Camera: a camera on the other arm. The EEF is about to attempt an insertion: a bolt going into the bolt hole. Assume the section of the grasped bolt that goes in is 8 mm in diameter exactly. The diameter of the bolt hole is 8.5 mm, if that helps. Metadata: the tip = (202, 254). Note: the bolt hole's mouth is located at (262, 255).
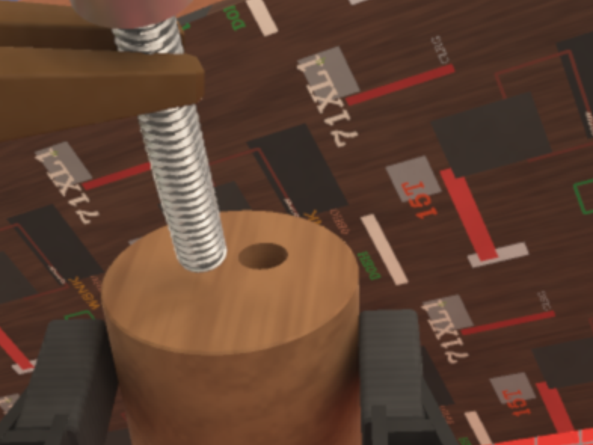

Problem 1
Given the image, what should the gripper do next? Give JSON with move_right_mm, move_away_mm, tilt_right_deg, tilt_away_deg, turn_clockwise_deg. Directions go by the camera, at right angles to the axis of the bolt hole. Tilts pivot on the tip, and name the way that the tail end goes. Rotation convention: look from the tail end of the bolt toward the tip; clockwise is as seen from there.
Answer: {"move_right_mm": 9.8, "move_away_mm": 7.7, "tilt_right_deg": 3, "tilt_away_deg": 19, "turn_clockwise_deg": 0}
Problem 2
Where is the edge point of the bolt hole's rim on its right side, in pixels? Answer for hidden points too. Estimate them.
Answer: (287, 253)
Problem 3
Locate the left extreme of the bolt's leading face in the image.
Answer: (178, 258)
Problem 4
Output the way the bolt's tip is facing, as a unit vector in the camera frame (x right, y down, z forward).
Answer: [0.04, 0.59, 0.81]
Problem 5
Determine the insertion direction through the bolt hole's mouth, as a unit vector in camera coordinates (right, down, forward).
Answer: [0.03, 0.82, 0.57]
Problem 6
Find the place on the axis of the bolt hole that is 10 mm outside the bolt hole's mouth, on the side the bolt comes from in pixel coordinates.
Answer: (258, 204)
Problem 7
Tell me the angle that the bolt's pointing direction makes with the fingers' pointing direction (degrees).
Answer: 78°
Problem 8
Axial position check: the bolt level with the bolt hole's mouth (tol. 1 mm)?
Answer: No
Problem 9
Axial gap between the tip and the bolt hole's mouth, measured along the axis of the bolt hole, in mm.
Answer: 6.3 mm
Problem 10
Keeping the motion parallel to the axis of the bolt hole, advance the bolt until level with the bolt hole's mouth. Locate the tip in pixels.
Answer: (206, 287)
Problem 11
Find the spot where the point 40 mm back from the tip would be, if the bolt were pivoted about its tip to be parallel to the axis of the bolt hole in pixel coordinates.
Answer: (168, 2)
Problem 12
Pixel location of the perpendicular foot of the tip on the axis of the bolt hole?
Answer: (260, 223)
